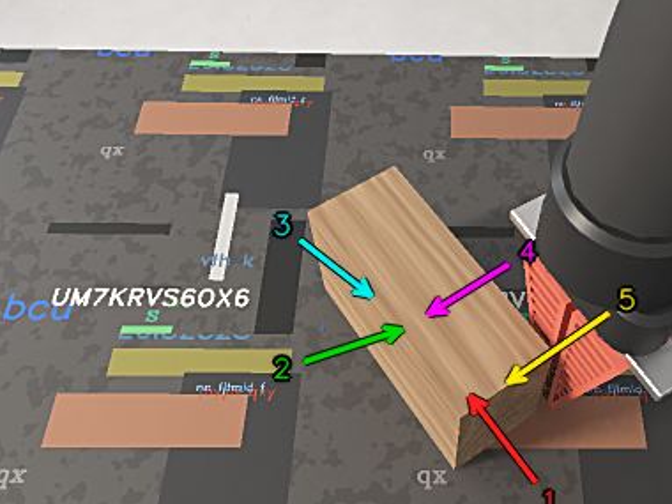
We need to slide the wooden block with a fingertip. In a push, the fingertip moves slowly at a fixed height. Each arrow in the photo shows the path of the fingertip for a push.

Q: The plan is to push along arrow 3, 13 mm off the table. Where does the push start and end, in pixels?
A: From (301, 241) to (370, 295)

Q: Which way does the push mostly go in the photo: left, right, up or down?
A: right

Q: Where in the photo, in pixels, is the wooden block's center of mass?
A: (424, 316)

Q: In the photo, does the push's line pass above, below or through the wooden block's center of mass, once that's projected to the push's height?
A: Through it

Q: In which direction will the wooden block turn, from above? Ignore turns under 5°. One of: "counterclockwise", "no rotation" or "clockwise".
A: no rotation
